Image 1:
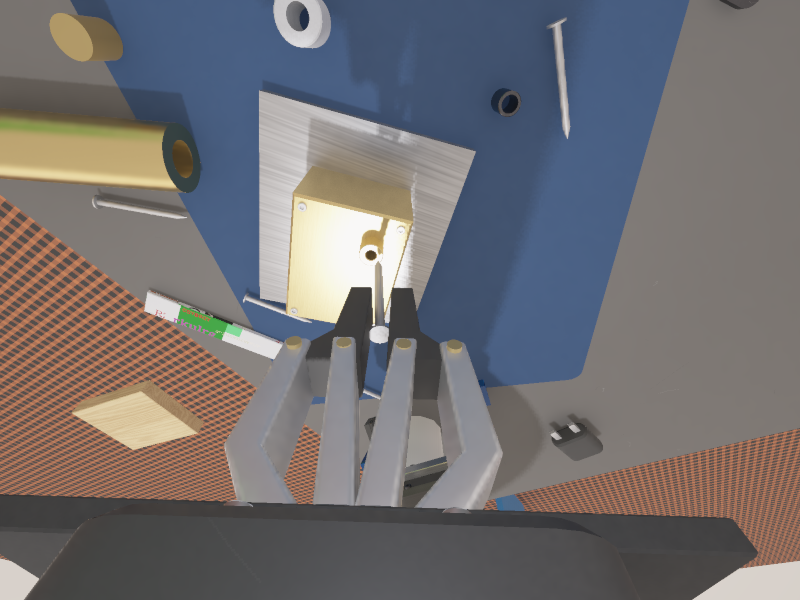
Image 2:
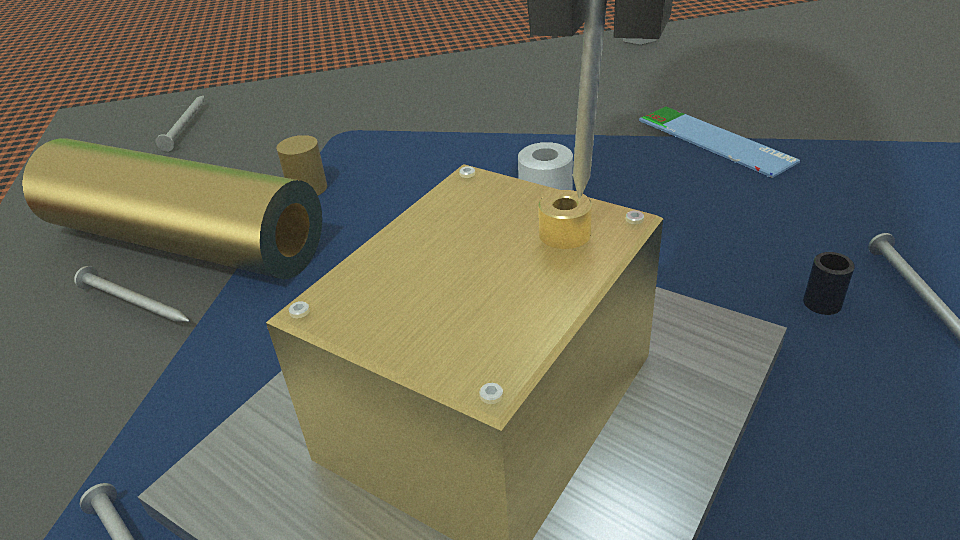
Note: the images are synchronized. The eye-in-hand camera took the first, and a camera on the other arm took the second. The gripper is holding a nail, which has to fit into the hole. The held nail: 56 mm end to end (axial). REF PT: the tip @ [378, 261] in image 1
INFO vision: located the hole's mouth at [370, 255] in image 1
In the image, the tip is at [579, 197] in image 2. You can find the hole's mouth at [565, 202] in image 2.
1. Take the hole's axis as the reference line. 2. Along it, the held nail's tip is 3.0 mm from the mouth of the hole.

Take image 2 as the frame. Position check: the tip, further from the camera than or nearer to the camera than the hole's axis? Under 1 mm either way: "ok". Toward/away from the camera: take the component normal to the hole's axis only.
Nearer

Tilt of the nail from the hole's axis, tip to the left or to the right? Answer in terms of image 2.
Left

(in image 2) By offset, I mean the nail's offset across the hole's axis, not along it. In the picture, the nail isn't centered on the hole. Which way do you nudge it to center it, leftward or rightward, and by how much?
Leftward, 3 mm

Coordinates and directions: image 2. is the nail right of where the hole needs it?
yes
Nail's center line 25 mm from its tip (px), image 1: [378, 288]
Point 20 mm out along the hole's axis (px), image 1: [368, 276]
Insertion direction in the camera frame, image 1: [0.00, -0.61, 0.79]
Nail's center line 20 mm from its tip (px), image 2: [586, 119]
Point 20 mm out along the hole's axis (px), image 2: [565, 126]
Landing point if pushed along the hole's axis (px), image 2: [579, 208]
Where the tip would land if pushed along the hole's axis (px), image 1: [378, 258]
